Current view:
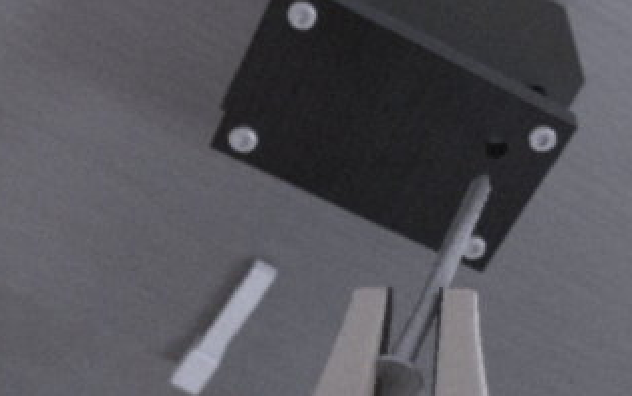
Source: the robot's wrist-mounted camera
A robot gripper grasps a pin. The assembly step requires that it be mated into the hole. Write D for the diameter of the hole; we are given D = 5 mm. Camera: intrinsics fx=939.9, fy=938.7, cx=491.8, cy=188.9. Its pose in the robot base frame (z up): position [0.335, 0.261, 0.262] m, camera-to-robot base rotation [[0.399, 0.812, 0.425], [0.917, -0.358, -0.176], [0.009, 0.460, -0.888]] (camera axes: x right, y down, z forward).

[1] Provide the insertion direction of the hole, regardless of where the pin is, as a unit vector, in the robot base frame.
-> [0.00, 0.00, -1.00]
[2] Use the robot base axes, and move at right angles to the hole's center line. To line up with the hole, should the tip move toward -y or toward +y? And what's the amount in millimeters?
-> +y, 3 mm
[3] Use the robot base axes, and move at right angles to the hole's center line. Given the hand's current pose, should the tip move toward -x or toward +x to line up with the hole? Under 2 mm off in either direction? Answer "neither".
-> neither
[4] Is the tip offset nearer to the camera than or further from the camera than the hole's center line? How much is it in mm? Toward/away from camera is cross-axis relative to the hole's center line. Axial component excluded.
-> further, 2 mm
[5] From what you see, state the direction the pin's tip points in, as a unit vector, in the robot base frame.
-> [0.09, 0.18, -0.98]
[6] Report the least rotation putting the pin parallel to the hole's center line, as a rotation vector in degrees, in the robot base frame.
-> [-10, 5, 0]
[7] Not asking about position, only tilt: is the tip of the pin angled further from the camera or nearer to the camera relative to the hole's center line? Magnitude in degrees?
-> further, 0.6°
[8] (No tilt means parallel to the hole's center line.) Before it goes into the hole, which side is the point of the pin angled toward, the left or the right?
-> It's angled toward the right.
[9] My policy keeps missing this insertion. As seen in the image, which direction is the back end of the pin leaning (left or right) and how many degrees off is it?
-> Left, 11.4 degrees
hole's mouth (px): (495, 147)
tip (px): (486, 174)
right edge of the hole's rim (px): (507, 147)
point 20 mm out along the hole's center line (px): (497, 191)
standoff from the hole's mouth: 8 mm
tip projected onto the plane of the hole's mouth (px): (485, 157)
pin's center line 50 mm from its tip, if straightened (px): (487, 317)
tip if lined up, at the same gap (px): (496, 164)
